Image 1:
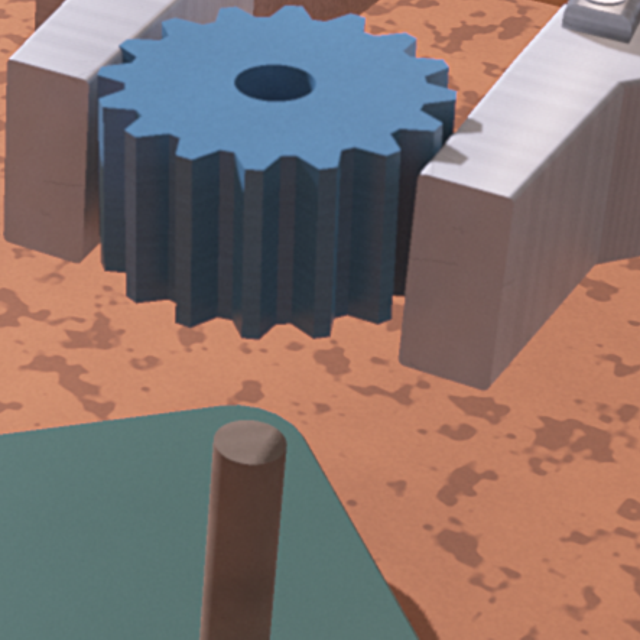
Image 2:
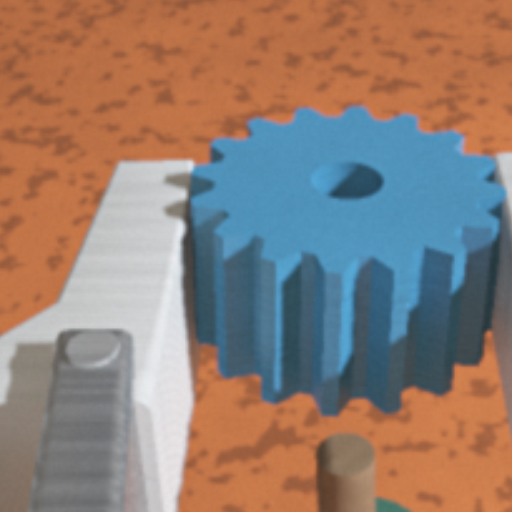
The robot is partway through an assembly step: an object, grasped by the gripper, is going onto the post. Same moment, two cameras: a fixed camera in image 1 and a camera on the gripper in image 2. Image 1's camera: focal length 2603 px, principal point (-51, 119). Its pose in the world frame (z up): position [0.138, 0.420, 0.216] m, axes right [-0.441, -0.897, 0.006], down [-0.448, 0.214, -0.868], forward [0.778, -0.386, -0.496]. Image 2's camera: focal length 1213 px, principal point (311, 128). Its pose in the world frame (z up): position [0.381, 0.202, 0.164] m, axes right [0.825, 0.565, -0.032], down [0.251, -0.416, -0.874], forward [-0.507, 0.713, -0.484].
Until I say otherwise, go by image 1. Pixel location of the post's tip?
(250, 442)

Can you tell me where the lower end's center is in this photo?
(271, 246)

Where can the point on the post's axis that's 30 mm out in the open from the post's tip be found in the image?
(270, 193)

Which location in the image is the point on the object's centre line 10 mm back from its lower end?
(273, 158)

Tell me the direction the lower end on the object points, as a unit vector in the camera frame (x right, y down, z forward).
[0.04, 0.88, 0.47]

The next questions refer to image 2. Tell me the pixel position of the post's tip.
(345, 453)

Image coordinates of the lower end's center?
(342, 314)

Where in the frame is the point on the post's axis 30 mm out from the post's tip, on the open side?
(340, 257)

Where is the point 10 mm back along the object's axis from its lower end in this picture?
(345, 243)

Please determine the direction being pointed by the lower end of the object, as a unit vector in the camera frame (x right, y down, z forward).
[-0.02, 0.87, 0.49]

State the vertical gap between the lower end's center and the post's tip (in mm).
23.0

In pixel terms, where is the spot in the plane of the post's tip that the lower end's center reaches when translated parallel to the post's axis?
(345, 462)

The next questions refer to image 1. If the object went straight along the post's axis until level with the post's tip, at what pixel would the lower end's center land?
(255, 434)

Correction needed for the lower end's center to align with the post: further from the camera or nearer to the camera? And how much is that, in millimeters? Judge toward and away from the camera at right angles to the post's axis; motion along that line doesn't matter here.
1.4 mm nearer

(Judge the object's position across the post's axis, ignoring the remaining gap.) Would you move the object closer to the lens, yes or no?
Yes

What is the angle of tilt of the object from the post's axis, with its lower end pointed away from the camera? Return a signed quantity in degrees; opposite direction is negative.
-1

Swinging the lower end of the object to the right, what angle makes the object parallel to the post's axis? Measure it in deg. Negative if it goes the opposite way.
-3

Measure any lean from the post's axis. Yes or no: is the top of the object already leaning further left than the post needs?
yes
